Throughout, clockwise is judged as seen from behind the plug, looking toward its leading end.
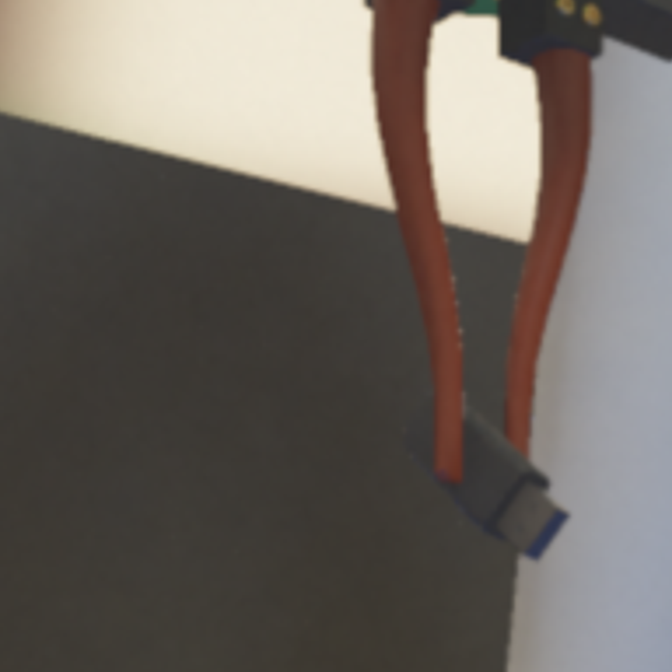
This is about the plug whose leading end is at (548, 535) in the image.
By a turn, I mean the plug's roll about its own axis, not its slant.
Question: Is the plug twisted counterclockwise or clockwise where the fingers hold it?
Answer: counterclockwise
